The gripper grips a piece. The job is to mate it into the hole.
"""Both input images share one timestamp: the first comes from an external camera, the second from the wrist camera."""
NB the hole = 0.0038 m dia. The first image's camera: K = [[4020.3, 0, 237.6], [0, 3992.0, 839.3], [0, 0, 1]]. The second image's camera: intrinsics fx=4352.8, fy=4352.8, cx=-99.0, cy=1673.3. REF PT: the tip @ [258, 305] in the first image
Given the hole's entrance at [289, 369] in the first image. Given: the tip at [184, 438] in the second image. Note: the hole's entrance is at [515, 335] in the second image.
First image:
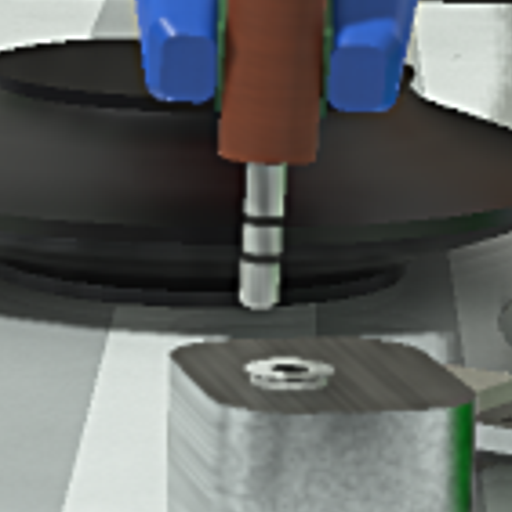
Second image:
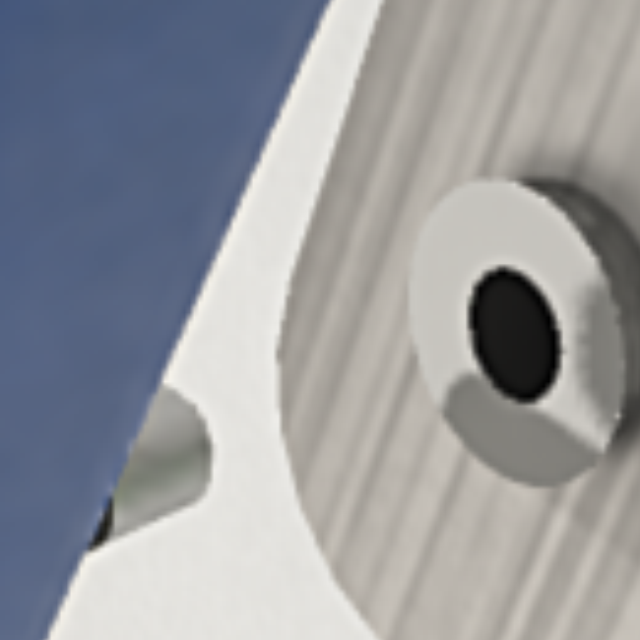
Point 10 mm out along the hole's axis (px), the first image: [292, 265]
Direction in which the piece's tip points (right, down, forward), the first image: [-0.06, 0.94, 0.32]
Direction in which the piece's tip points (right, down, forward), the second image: [0.77, -0.46, 0.44]
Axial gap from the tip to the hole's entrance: 0.71 cm
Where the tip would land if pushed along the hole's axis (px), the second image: [373, 362]
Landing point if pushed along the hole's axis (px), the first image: [256, 380]
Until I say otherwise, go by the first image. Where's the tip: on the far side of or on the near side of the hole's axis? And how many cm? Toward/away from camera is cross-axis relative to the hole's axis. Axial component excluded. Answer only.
Near side, 0.55 cm
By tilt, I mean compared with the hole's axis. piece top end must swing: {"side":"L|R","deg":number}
{"side":"L","deg":2}
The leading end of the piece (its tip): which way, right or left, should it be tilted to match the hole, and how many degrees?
Right, 2°
